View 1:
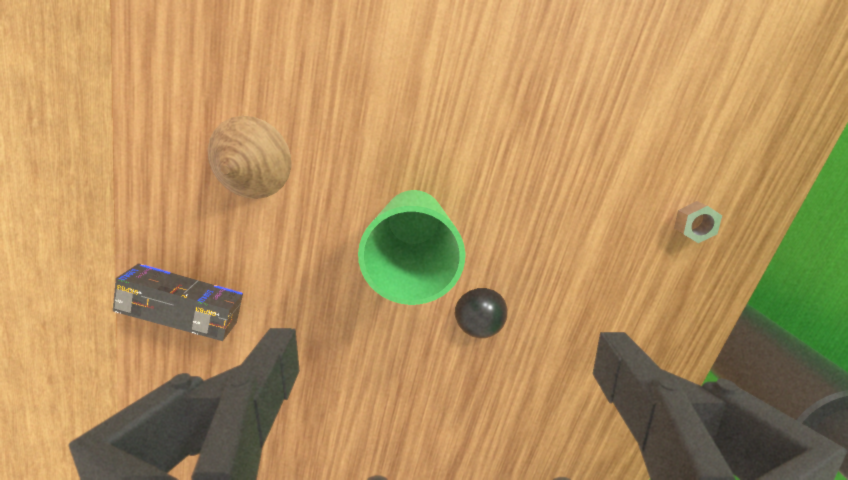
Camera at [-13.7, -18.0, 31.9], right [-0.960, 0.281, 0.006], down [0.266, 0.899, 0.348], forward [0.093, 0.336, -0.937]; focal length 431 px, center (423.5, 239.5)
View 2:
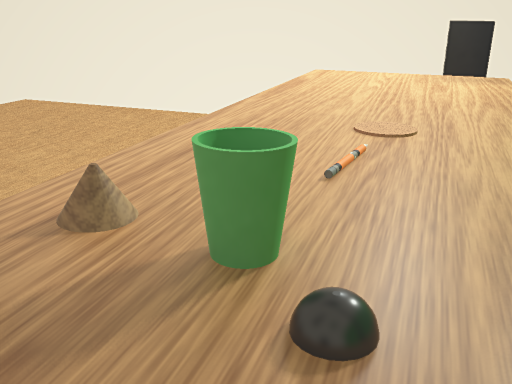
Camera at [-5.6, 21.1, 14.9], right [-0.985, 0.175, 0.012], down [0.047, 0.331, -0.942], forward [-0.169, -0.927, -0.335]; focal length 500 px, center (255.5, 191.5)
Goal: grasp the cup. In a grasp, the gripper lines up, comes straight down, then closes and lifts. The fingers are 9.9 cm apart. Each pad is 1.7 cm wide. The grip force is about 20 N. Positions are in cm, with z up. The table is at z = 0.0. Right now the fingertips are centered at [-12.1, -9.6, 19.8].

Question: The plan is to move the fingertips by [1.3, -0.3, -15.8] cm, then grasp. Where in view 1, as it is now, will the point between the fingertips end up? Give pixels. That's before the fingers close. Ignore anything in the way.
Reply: [414, 214]

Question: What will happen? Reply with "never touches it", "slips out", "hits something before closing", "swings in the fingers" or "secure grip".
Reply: secure grip
